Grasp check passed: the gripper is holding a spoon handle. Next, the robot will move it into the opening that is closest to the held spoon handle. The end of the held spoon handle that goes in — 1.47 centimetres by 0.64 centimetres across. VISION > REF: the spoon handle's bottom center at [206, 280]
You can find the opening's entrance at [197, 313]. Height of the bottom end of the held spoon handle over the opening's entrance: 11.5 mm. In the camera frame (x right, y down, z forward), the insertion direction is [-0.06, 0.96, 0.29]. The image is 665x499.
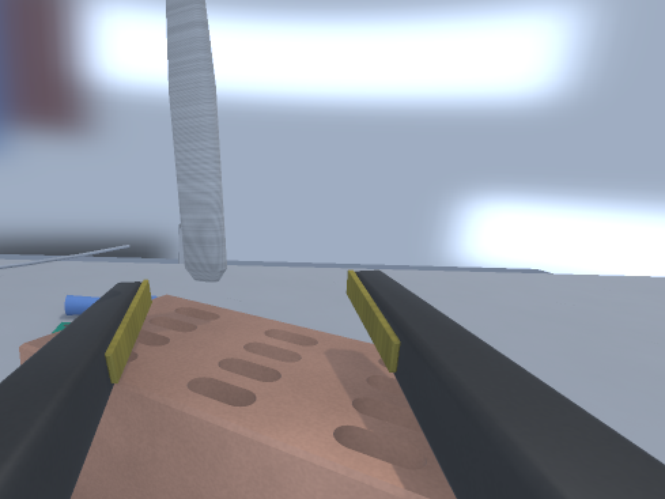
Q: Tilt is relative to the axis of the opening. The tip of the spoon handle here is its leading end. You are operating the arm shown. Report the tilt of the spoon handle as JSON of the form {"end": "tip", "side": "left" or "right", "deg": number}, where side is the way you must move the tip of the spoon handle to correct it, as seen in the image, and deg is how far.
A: {"end": "tip", "side": "left", "deg": 6}
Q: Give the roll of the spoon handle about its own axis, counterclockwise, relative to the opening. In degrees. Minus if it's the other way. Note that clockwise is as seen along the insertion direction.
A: -1
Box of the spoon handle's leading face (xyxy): [194, 277, 219, 282]
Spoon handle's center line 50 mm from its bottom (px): [193, 107]
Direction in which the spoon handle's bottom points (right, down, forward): [0.06, 0.95, 0.29]
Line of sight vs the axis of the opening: 71°
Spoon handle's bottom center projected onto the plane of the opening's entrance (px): [205, 314]
